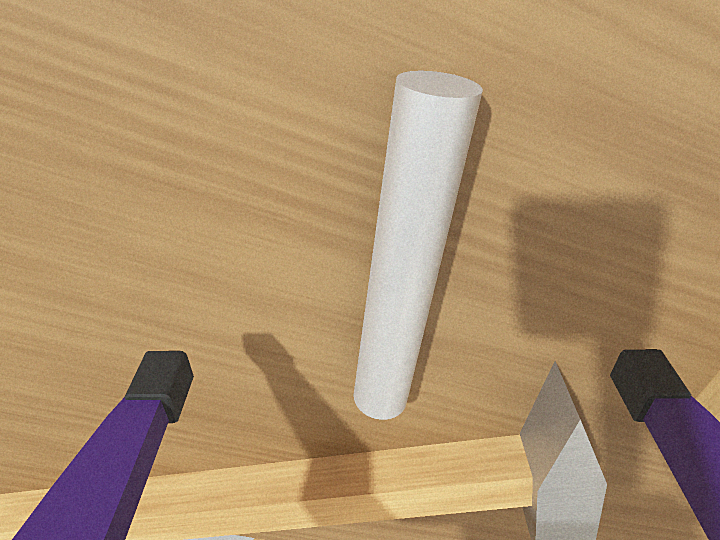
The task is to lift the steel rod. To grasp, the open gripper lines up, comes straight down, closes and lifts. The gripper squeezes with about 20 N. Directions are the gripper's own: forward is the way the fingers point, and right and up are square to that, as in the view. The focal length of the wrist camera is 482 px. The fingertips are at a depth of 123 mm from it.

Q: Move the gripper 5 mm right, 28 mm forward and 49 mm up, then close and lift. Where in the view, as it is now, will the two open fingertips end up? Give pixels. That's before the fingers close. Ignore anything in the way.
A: [199, 137] and [650, 135]

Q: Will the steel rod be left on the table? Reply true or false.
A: false
